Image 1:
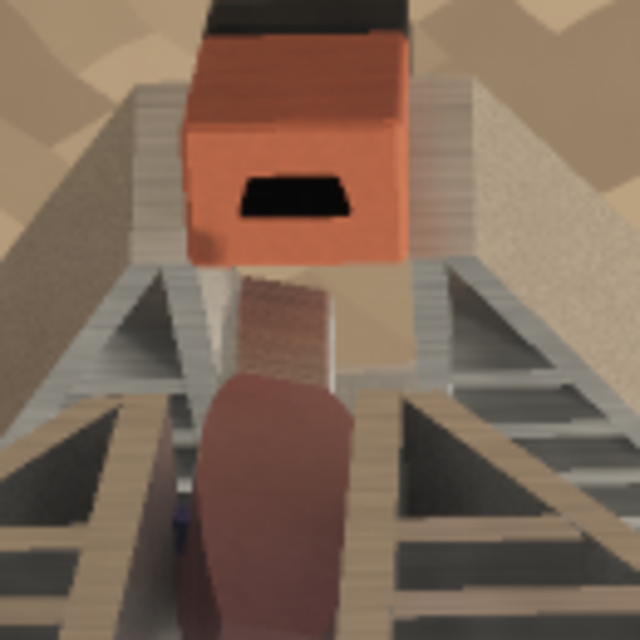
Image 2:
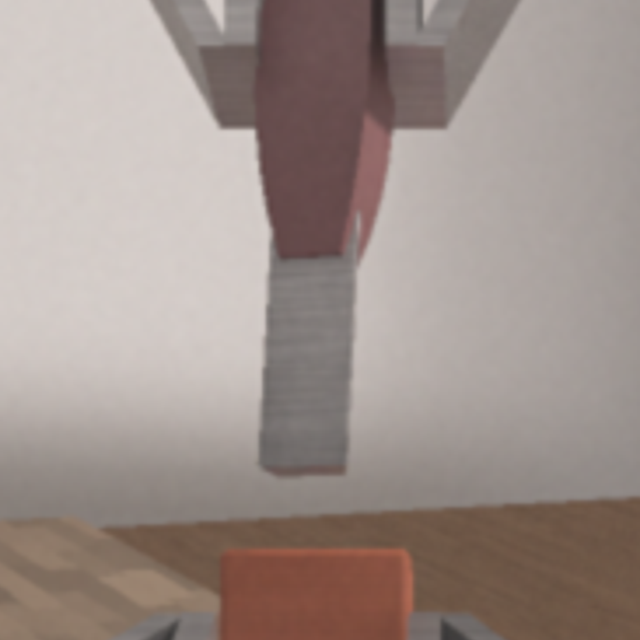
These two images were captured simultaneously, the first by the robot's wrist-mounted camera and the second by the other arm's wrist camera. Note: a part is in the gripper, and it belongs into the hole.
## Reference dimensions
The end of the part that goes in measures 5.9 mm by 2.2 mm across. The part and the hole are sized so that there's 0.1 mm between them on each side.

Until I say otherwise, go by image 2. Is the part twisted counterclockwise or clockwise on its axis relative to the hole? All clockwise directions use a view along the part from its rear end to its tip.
clockwise
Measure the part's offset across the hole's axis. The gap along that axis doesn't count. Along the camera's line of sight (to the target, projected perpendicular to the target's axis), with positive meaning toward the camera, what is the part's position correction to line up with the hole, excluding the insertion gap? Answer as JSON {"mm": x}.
{"mm": -3.8}
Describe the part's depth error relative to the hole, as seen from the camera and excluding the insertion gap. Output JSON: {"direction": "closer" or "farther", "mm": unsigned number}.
{"direction": "closer", "mm": 3.8}
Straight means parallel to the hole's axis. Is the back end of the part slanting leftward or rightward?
It slants rightward.
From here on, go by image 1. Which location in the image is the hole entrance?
(294, 197)
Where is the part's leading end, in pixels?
(282, 301)
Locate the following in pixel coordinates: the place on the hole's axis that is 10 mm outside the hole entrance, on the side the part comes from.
(284, 270)
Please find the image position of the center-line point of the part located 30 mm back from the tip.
(269, 568)
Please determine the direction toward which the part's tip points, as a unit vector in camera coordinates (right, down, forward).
[-0.03, -0.49, 0.87]
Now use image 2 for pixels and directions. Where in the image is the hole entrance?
(319, 563)
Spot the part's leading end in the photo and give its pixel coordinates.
(306, 471)
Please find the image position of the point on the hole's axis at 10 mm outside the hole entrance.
(321, 414)
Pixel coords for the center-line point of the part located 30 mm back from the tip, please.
(328, 30)
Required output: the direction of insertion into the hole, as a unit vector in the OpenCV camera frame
[0.00, 0.99, -0.17]
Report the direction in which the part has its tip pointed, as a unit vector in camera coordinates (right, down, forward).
[-0.03, 0.98, -0.18]
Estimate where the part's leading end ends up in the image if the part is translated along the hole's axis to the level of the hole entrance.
(305, 548)
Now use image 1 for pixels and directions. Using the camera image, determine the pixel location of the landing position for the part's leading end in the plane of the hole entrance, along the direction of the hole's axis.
(286, 264)
